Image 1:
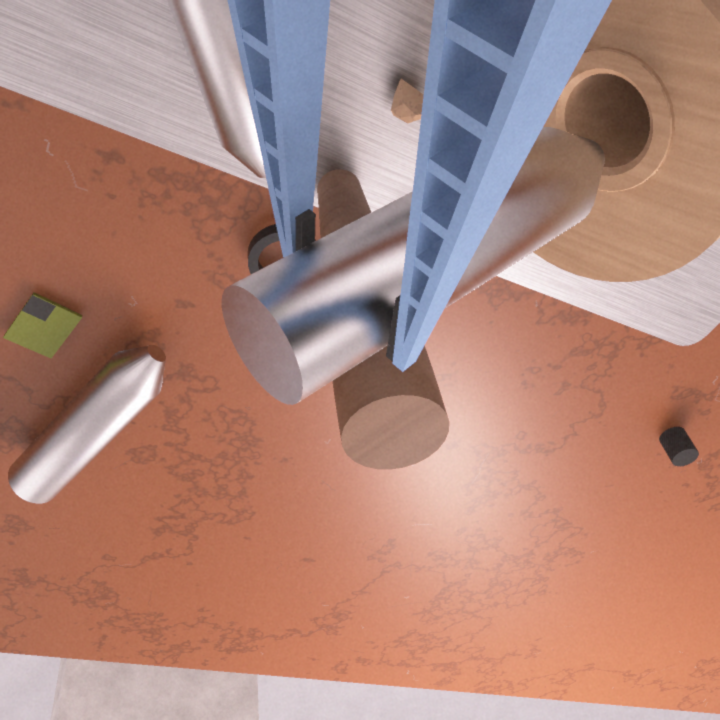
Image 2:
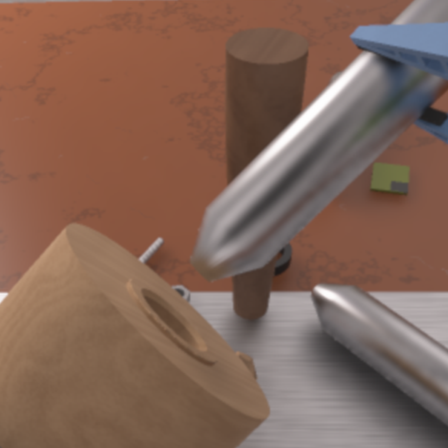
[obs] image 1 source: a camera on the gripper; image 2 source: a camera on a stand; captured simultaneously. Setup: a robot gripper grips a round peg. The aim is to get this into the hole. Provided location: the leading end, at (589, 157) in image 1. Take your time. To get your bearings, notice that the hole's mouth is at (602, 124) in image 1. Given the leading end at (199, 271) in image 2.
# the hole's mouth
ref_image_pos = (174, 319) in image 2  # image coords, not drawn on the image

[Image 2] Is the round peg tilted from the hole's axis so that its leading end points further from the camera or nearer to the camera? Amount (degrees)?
2° nearer
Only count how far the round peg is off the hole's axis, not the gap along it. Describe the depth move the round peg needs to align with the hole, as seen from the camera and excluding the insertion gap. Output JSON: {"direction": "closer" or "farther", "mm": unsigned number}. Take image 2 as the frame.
{"direction": "farther", "mm": 6}
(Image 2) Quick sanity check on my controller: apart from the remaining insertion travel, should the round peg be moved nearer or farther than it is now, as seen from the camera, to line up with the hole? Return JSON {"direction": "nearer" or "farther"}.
{"direction": "farther"}
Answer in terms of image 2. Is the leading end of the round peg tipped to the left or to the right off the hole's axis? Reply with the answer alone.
left
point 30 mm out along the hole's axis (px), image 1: (545, 159)
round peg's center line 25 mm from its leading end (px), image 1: (534, 188)
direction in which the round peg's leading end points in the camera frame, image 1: [0.75, -0.48, 0.47]
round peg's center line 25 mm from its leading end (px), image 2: (250, 221)
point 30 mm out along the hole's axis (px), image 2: (230, 261)
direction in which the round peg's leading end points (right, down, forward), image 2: [-0.71, 0.68, 0.16]
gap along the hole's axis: 20 mm
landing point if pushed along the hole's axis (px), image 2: (161, 311)
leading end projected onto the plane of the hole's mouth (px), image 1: (625, 132)
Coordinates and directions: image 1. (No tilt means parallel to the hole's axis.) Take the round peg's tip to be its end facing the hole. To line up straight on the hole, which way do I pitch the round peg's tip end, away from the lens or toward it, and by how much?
Away from the lens, 2°
